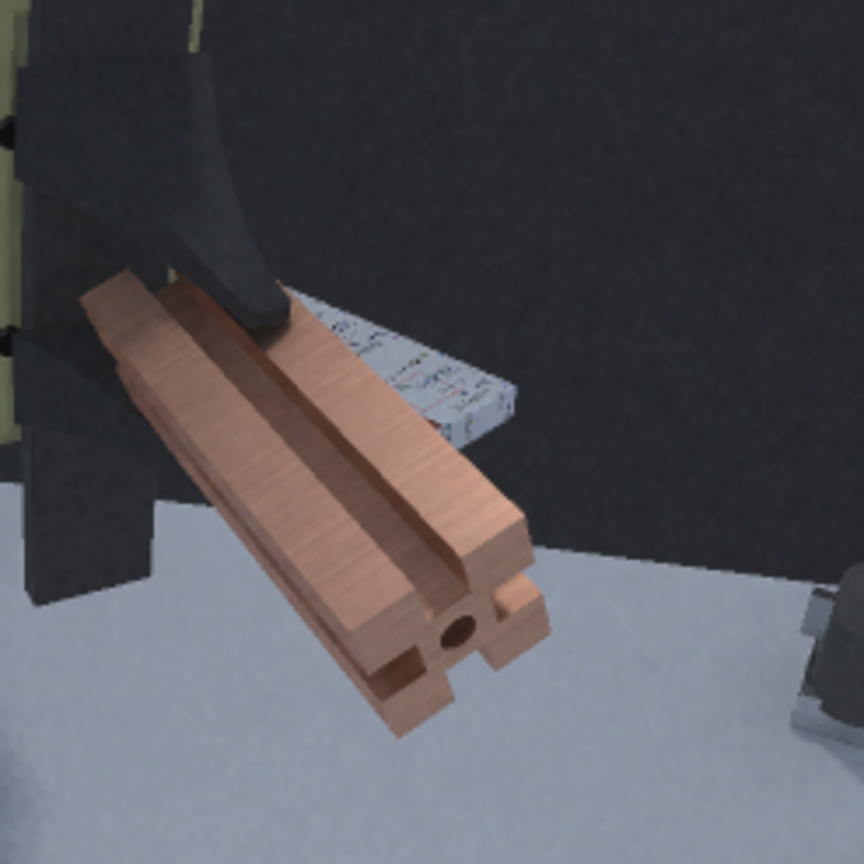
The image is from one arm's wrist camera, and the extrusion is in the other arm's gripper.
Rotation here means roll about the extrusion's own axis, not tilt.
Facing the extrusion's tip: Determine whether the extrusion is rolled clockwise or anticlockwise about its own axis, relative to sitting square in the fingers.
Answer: Anticlockwise
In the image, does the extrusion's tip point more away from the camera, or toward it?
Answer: Toward
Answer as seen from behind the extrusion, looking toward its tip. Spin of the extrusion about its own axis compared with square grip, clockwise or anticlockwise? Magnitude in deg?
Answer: Clockwise, 25.6°
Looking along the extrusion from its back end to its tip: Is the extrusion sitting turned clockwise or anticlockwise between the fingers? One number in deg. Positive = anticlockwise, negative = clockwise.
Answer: -25.6
